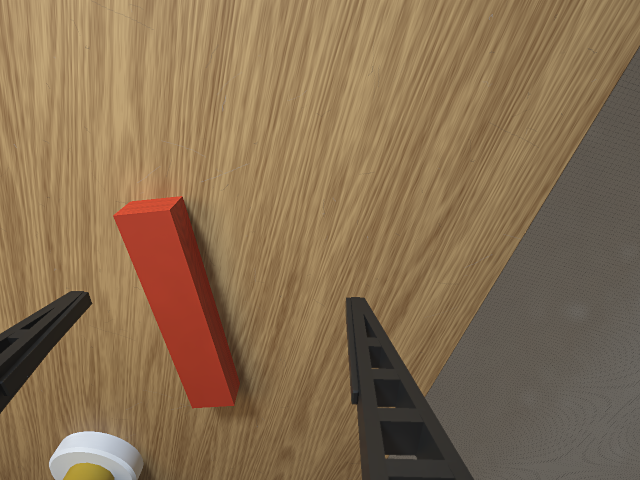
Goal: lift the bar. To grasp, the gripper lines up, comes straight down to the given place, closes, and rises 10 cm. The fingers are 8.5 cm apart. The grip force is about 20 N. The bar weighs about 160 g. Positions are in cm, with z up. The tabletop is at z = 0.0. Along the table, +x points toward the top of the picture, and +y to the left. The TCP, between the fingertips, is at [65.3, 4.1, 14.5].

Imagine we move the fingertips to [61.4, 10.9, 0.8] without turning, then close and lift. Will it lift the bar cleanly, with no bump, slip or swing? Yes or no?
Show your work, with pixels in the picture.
Open fingertips: [121, 223] and [240, 226]
Their height above the table: 0.8 cm
Way in: clear.
The fingers overlap it by 1.7 cm from their tips.
Width at the pads: 3.7 cm
Once gripped, the pads press on it head-on.
Weight: about 160 g
Center of mass: [187, 314], 7.8 cm horizontally from the middle of where it's gripped
The pads can hold that.
Answer: Yes
